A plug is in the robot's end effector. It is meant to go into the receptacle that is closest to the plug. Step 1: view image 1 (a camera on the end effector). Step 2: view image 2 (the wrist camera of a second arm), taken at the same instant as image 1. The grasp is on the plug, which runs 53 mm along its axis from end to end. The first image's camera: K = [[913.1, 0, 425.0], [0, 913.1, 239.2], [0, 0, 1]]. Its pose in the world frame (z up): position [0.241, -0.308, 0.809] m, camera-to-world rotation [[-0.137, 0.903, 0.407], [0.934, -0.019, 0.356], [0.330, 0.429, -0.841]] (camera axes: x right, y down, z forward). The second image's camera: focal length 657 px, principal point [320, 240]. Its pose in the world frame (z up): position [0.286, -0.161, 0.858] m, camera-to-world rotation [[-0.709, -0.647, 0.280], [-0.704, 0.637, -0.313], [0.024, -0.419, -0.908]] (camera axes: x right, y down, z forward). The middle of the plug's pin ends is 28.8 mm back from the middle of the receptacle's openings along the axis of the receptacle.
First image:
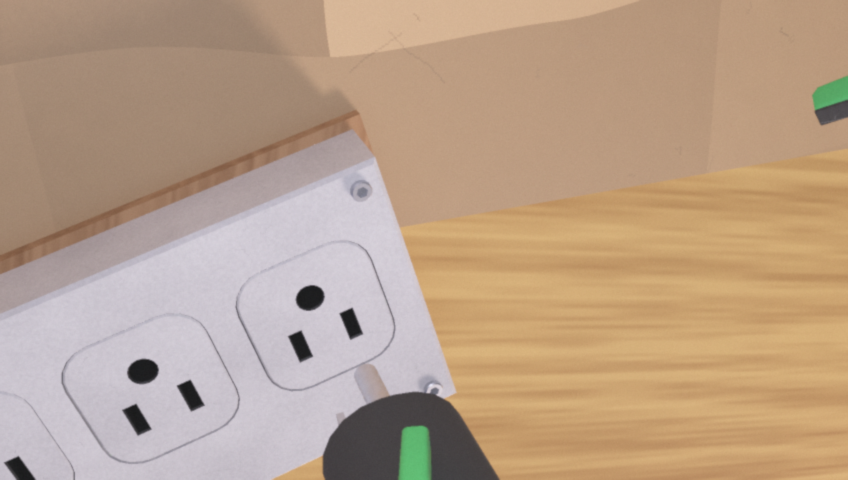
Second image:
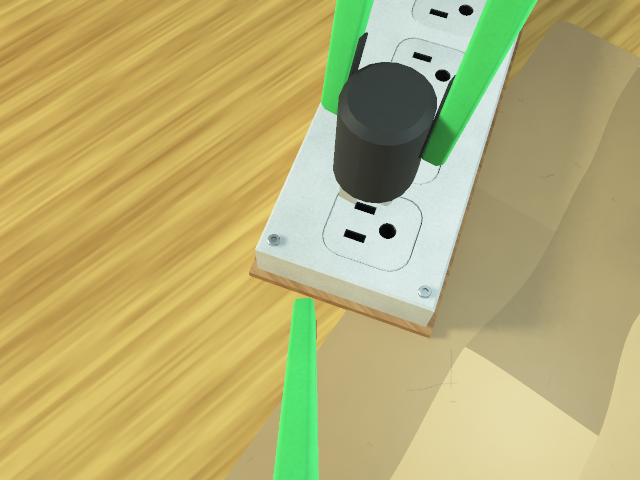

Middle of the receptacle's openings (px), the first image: [318, 318]
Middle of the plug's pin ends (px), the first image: [368, 395]
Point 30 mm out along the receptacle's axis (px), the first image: [353, 393]
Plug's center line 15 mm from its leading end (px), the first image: [389, 440]
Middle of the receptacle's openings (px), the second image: [372, 226]
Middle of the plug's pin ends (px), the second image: [370, 192]
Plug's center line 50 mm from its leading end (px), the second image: [387, 103]
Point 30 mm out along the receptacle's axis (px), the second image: [381, 187]
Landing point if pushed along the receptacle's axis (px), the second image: [363, 229]
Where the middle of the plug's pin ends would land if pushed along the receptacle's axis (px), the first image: [333, 323]
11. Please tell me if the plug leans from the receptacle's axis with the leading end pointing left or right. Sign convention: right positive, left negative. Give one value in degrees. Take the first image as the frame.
0
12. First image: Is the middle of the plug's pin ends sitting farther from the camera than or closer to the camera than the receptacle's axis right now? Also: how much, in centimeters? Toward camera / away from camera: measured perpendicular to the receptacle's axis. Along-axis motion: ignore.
Farther, 0.32 cm
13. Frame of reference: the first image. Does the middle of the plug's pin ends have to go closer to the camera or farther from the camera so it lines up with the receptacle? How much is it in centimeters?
Closer, 0.32 cm
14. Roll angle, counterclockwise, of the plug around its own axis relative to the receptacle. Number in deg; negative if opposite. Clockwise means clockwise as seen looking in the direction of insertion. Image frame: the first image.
-11
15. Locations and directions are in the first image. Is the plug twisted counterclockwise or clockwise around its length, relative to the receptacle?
Clockwise
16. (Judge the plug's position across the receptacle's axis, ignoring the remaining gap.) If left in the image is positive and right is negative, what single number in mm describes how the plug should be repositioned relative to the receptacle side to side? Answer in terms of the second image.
-3.4 mm
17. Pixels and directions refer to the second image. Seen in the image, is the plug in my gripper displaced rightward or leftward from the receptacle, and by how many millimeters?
Leftward, 3.4 mm
